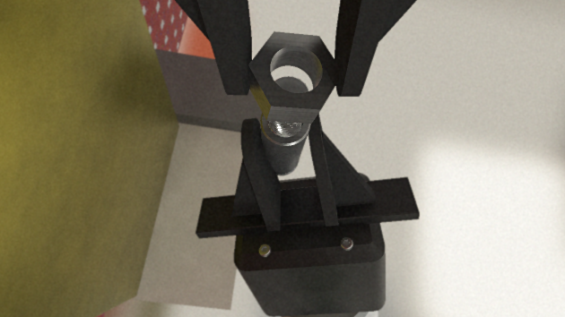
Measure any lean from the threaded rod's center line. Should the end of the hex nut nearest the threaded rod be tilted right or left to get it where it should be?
right
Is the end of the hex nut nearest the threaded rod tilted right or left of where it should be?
left
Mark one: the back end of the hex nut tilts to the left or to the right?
right
